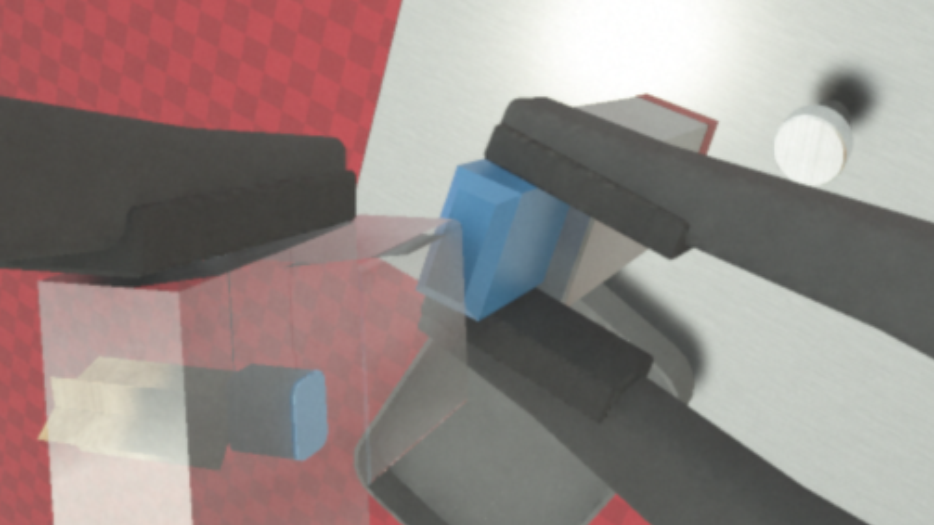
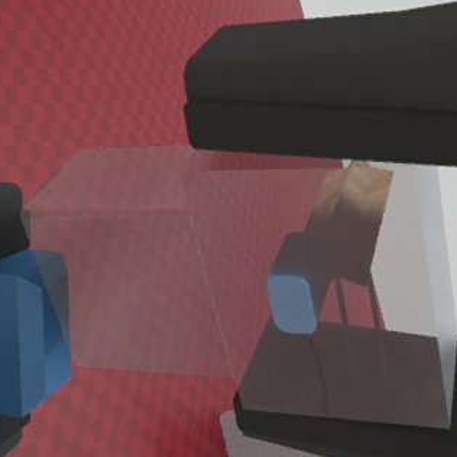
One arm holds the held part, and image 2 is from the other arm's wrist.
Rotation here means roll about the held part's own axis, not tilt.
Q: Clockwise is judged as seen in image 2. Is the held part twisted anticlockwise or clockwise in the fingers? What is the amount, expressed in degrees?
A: 0°
